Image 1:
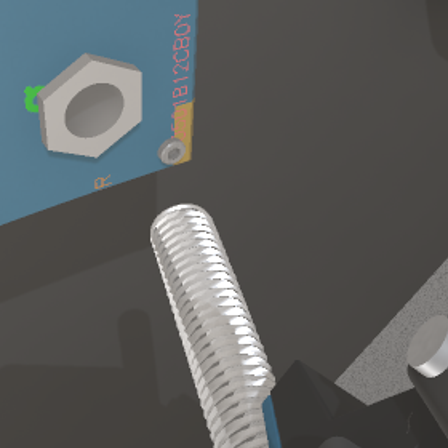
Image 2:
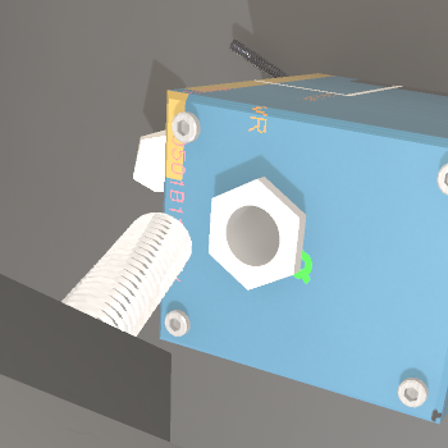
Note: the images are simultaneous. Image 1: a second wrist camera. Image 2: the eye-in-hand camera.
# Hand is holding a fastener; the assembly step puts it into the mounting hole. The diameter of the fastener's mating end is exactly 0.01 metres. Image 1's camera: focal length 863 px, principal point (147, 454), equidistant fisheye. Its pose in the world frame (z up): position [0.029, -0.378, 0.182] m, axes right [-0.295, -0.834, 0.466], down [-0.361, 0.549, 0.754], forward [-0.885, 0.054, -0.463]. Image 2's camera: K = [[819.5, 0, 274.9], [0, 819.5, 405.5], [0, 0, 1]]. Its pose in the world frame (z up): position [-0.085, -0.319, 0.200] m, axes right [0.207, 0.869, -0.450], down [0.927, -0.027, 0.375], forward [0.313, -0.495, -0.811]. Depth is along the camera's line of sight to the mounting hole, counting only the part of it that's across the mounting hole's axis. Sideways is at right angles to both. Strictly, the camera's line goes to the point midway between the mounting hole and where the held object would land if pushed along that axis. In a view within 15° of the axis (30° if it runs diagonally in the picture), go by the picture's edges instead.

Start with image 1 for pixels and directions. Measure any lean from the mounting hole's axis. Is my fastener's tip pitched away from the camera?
Yes.
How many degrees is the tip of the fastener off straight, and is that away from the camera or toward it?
14°, away from the camera
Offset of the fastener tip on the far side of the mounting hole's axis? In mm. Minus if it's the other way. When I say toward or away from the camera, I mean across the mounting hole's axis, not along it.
5
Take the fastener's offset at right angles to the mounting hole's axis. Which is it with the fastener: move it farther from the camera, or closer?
Move it closer to the camera, 5 mm.
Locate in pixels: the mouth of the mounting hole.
(94, 110)
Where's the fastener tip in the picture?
(181, 228)
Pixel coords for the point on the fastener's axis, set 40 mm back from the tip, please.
(250, 427)
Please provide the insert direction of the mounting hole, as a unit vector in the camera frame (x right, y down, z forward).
[-0.47, -0.75, 0.46]
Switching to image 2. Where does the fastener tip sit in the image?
(161, 242)
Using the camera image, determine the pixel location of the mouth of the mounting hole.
(252, 236)
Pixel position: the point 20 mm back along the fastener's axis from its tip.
(116, 298)
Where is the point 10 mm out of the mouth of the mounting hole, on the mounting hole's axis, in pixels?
(224, 248)
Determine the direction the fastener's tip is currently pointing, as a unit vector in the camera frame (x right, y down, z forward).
[0.18, -0.53, 0.83]
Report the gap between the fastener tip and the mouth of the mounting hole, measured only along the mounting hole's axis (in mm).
28 mm
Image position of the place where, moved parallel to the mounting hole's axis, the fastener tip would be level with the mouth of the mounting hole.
(249, 209)
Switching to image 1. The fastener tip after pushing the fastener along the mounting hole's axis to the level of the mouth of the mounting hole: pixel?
(101, 131)
